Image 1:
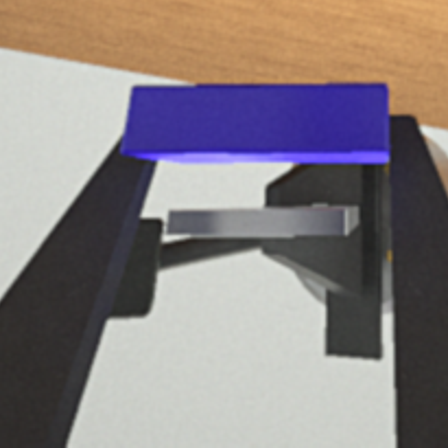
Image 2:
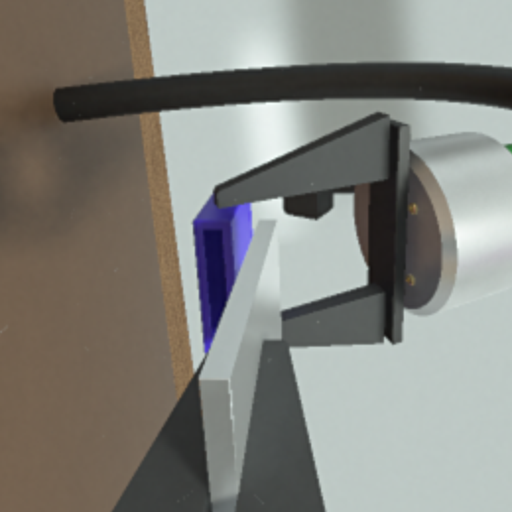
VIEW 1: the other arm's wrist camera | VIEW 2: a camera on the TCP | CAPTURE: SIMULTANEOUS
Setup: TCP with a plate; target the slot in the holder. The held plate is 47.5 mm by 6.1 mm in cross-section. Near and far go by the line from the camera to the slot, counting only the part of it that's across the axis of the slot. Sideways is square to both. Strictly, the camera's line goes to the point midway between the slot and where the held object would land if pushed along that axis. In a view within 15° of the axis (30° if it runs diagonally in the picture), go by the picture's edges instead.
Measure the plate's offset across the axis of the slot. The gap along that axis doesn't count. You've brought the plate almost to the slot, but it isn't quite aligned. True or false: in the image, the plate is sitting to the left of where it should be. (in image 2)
False

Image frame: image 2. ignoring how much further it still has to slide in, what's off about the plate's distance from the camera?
it's too close

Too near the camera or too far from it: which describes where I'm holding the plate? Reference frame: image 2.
Too near the camera.

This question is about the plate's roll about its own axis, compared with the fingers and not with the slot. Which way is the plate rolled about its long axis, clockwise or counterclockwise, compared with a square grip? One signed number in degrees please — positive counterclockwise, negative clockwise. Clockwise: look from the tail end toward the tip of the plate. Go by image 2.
0
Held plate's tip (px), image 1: (255, 222)
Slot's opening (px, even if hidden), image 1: (284, 134)
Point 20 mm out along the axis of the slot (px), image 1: (294, 140)
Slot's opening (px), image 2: (216, 290)
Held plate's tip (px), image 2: (271, 281)
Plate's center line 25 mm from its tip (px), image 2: (260, 324)
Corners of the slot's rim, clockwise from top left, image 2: (202, 229), (221, 229), (230, 346), (212, 346)
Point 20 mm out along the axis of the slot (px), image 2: (202, 322)
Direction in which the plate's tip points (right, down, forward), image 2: [0.01, -0.29, 0.96]
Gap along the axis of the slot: 6.0 mm
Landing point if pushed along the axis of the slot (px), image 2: (273, 272)
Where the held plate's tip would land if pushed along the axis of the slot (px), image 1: (251, 223)

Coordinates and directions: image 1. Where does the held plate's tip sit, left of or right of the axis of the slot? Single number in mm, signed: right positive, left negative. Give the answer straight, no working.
-7.1

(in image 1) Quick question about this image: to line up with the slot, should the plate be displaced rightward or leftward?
It should be displaced rightward.
